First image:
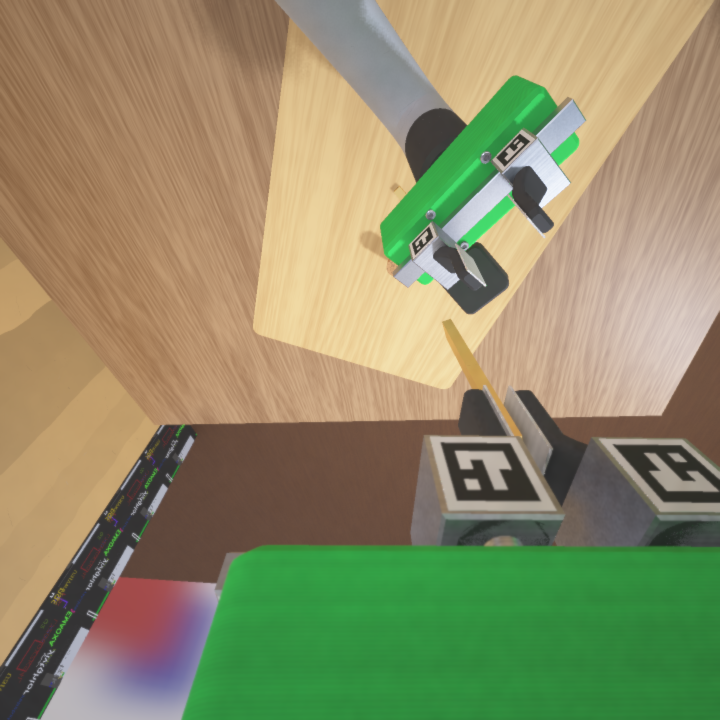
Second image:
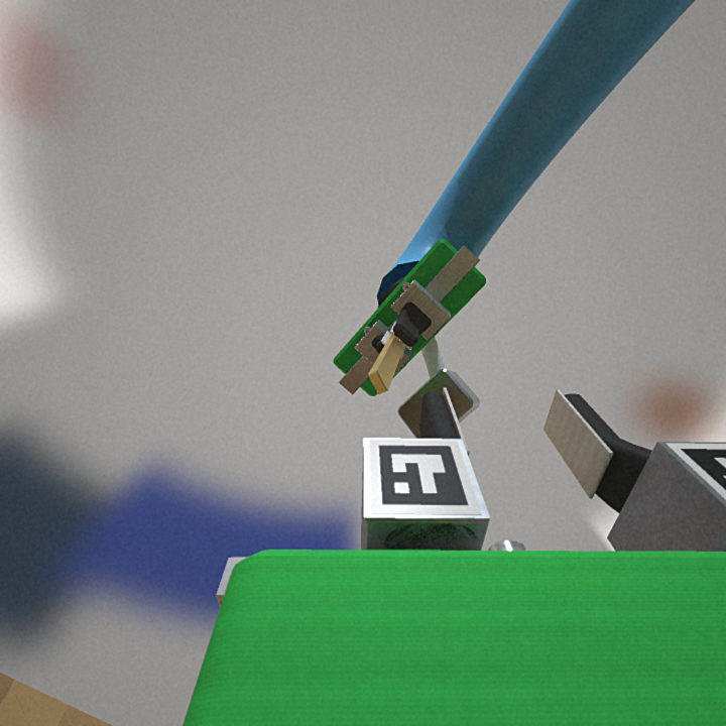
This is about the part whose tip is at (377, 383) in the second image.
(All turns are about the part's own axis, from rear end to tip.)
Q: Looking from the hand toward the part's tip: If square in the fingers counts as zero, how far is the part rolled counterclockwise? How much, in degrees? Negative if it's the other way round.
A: +21

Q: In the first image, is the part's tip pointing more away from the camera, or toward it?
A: away

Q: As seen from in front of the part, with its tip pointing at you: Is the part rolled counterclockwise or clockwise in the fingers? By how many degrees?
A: clockwise, 21 degrees

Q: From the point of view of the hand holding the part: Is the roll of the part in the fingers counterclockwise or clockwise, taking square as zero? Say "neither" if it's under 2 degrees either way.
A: counterclockwise

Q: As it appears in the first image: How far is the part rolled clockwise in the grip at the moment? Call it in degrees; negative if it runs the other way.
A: -21
